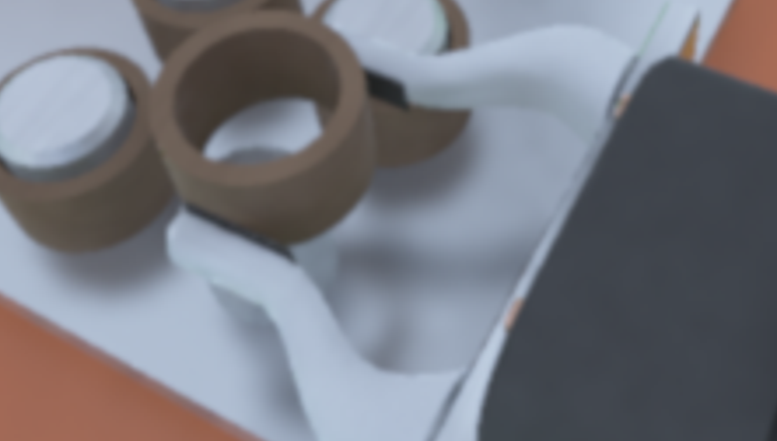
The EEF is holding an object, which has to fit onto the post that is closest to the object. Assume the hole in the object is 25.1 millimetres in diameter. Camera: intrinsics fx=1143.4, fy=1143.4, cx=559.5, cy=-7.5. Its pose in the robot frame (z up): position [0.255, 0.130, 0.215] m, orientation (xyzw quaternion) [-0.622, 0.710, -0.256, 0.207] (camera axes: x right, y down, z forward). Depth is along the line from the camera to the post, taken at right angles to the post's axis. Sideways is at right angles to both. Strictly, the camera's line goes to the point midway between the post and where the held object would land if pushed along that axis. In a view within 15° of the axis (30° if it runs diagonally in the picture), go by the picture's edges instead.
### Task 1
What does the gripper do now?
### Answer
Move the object 6.4 mm to the left and 2.7 mm toward the viewer. Then guide it straight on.
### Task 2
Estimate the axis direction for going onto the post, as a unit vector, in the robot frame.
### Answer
[0.00, 0.00, -1.00]
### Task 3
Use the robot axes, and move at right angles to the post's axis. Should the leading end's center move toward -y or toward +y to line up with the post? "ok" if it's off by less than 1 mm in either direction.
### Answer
+y
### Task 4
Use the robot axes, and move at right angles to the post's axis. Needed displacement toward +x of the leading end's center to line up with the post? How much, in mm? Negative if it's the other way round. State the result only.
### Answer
-4.5
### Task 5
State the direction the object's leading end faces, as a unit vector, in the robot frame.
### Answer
[-0.02, 0.01, -1.00]
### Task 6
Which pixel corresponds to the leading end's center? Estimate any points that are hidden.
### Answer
(278, 162)
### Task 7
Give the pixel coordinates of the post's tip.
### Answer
(249, 199)
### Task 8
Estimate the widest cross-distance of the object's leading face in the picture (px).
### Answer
201 px
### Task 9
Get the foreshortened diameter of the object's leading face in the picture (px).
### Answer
162 px
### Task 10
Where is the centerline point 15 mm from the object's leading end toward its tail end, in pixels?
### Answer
(263, 111)
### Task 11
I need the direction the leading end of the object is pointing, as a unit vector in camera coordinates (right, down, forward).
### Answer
[-0.03, 0.64, 0.77]
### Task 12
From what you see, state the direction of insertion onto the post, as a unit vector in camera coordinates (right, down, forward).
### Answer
[-0.02, 0.62, 0.78]
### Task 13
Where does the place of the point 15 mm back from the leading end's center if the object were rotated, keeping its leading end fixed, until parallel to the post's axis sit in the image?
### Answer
(262, 113)
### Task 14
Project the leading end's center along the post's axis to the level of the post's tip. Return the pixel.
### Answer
(282, 172)
